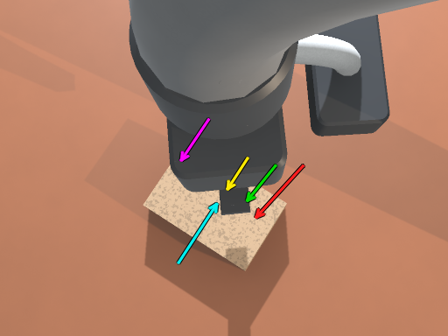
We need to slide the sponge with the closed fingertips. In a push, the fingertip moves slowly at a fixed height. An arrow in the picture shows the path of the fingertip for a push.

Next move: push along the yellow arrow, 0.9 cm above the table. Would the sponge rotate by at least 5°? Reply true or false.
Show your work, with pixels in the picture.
The push goes from (247, 158) to (227, 188).
In the picture, it goes mostly down.
The center of mass is at (216, 206).
The push's line passes through the center of mass.
Pushing down, through the center of mass, slides it with almost no turn.
Answer: false
